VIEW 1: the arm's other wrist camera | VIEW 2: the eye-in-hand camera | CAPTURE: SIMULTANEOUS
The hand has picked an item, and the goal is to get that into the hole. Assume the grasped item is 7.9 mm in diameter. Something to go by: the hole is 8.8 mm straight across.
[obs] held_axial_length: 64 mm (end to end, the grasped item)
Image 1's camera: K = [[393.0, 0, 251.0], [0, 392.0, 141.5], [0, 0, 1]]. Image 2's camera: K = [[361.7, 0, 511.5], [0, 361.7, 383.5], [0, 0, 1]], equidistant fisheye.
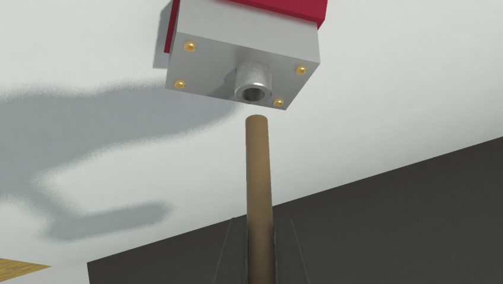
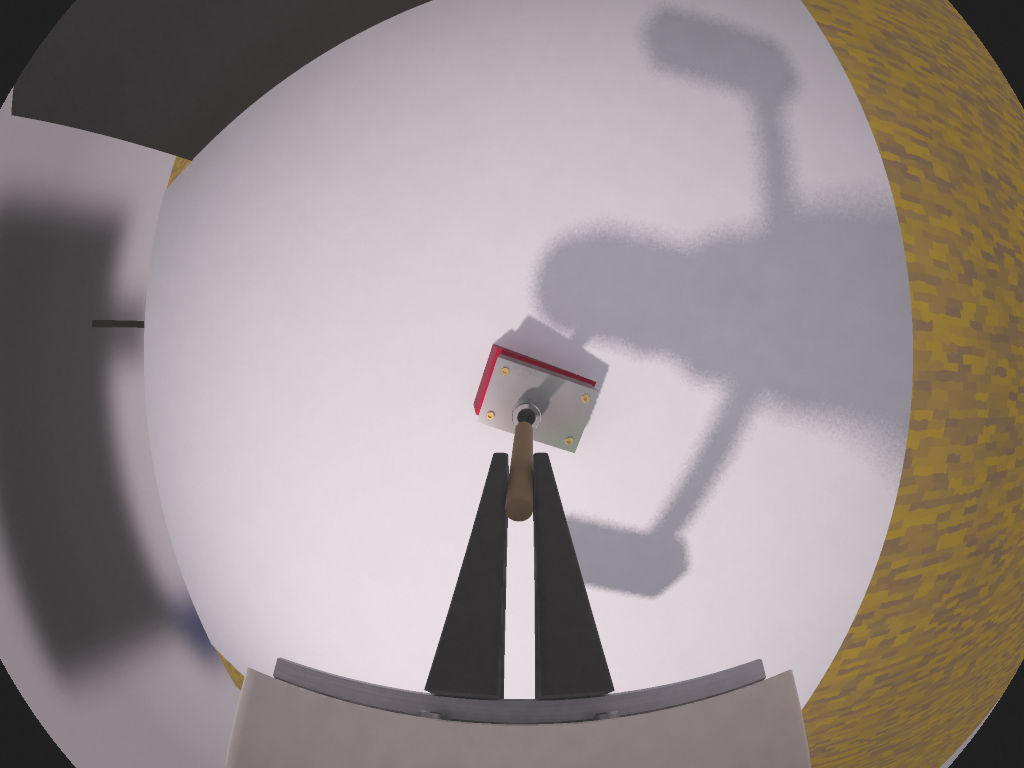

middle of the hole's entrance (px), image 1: (253, 94)
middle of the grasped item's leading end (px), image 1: (256, 120)
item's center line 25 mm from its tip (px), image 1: (258, 185)
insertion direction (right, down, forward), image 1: [0.01, -0.89, 0.46]
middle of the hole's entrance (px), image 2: (526, 417)
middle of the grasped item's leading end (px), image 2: (524, 429)
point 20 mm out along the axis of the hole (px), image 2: (527, 429)
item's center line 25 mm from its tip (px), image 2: (522, 452)
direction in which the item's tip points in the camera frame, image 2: [0.05, -0.23, 0.97]
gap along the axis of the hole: 12.7 mm
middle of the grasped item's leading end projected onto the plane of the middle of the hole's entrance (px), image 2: (523, 422)
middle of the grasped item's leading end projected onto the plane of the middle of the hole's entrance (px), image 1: (256, 91)
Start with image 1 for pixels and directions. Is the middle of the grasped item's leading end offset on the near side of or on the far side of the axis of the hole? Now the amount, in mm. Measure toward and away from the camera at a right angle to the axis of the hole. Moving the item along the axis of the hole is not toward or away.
2.3 mm to the near side
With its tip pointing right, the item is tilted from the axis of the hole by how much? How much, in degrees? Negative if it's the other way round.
-1.7
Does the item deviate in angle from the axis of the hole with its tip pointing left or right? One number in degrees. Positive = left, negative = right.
1.7
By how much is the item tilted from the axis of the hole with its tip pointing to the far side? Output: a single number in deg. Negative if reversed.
3.4
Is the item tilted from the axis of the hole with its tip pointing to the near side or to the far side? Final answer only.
far side
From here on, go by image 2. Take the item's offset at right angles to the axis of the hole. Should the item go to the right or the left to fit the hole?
It should go to the right.
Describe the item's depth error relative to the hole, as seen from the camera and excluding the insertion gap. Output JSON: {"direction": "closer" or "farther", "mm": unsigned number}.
{"direction": "farther", "mm": 2.2}
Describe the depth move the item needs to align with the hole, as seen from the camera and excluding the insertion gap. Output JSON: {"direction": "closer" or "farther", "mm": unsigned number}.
{"direction": "closer", "mm": 2.2}
